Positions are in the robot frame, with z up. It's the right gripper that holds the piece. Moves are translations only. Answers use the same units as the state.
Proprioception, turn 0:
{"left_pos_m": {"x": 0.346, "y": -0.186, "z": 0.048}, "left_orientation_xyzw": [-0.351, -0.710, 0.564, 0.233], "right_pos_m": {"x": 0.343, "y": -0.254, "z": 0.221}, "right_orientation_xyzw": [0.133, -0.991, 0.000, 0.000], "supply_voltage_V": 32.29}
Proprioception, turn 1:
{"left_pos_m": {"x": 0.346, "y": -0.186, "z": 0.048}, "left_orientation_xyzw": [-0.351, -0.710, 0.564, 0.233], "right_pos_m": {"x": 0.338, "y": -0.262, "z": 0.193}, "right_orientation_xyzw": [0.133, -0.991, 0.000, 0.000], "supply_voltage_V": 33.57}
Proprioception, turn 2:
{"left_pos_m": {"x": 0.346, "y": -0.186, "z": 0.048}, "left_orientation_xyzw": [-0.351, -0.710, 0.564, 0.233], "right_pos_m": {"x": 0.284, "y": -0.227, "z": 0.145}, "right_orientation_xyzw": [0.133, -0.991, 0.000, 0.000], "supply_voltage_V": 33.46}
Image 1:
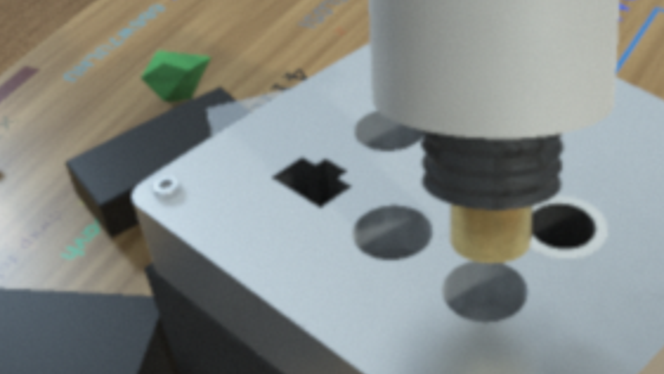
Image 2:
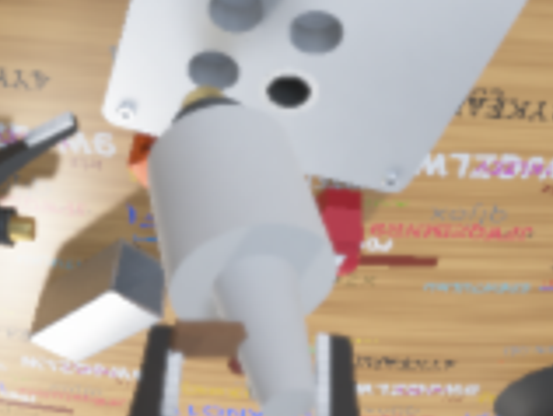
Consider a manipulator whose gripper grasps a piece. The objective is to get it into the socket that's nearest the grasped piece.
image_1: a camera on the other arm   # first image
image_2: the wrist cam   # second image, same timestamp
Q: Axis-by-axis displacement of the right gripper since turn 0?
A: {"x": -0.059, "y": 0.027, "z": -0.076}
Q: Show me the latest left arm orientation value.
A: [-0.351, -0.710, 0.564, 0.233]
